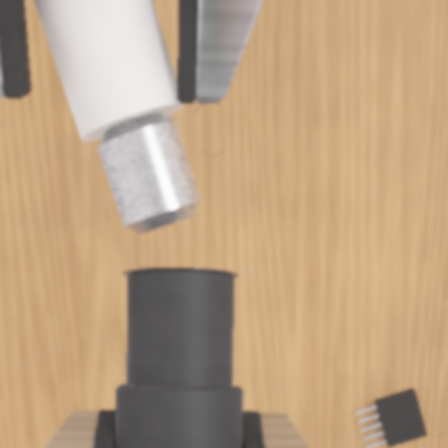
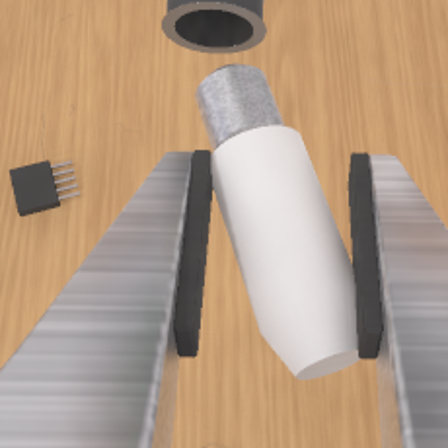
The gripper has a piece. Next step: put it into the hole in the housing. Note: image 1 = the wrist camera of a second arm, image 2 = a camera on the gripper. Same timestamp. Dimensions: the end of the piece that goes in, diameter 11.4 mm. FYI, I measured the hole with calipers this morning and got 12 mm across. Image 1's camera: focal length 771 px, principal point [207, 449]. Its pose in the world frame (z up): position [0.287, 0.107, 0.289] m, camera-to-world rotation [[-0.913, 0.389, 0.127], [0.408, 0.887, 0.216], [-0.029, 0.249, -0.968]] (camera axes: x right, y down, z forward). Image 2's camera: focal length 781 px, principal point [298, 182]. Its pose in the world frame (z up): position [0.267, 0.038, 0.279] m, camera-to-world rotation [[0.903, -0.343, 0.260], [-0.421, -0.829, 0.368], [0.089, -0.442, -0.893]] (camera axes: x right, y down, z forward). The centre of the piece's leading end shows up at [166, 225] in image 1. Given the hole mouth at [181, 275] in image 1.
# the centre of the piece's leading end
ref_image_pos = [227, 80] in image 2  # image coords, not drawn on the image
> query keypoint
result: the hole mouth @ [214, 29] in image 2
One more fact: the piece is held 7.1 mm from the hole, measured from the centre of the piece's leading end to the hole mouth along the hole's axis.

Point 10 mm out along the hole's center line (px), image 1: [181, 199]
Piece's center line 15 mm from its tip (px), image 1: [130, 115]
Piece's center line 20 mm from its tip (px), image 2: [267, 189]
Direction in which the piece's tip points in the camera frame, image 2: [-0.32, -0.84, 0.44]
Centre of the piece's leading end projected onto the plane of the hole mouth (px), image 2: [229, 39]
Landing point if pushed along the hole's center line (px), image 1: [165, 277]
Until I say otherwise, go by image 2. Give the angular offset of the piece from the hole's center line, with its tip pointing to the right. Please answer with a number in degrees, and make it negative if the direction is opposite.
-18
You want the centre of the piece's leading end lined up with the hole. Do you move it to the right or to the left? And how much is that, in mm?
2.4 mm left
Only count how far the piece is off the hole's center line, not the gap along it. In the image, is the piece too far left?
No
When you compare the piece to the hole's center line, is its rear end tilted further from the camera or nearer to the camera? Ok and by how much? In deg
12° nearer
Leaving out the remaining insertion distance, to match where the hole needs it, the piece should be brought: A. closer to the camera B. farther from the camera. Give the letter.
A
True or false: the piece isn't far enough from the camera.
False
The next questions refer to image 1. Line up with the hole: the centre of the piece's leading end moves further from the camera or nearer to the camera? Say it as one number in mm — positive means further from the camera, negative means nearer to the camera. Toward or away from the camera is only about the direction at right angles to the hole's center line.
-3.1
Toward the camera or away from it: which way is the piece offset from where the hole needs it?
Away
